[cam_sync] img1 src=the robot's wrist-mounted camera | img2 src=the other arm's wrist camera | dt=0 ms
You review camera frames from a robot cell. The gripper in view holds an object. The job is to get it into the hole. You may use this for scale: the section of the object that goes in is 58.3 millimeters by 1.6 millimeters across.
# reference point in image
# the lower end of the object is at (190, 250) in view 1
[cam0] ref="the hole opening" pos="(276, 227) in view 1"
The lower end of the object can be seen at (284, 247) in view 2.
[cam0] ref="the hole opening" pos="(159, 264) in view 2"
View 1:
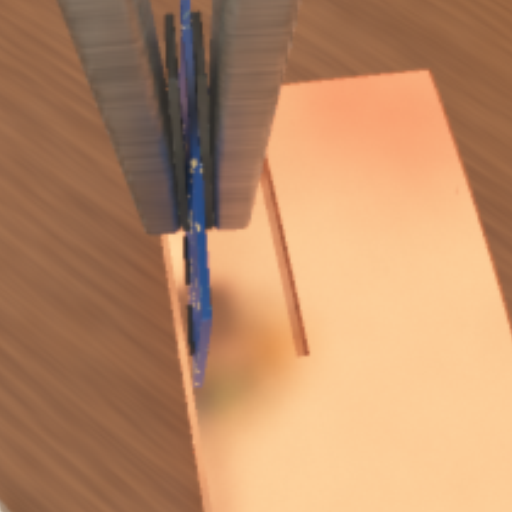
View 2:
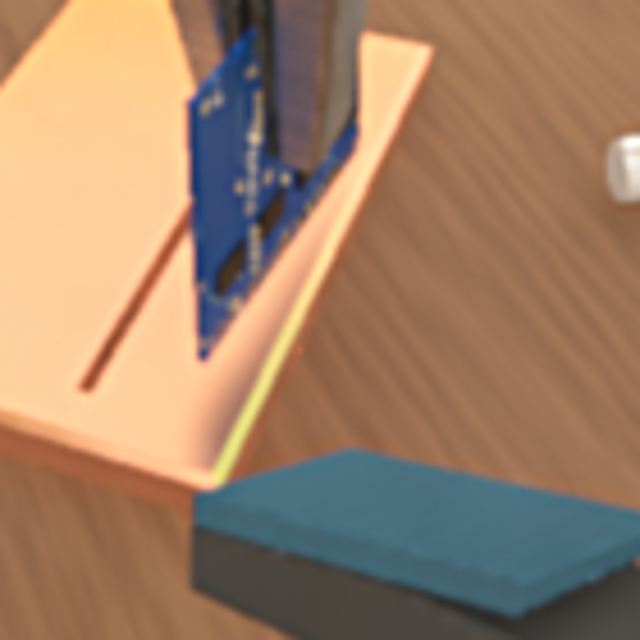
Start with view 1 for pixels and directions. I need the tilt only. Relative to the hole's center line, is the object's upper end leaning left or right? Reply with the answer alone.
Right

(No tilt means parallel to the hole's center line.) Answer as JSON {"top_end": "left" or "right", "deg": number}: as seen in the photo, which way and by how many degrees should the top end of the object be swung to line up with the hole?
{"top_end": "left", "deg": 2}

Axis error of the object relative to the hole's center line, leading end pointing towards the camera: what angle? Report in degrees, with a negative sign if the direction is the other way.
-2

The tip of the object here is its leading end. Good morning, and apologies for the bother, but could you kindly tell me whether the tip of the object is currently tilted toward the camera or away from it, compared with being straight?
Away

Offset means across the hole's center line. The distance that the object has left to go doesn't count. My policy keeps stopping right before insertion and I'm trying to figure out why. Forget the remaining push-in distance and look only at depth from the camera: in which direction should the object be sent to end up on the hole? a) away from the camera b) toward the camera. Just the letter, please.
a

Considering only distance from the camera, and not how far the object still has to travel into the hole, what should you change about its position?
Move it farther from the camera

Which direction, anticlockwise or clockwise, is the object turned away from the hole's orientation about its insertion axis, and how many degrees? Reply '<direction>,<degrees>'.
clockwise,6

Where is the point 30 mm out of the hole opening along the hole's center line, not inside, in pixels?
(288, 159)

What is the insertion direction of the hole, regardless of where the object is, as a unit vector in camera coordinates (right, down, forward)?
[0.02, 0.34, 0.94]

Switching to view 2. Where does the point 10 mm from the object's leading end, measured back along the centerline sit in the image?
(284, 198)

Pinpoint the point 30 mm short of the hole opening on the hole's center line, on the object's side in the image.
(152, 122)

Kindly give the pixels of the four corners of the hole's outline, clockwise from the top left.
(216, 154), (231, 158), (91, 394), (74, 389)

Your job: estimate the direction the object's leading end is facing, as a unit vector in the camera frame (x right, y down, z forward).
[0.06, 0.84, 0.55]

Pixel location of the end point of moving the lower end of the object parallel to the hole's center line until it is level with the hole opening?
(284, 274)

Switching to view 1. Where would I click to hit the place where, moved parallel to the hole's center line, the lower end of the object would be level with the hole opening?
(190, 262)

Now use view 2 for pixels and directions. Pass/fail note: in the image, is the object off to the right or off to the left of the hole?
Off to the right

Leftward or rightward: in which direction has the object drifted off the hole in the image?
Rightward
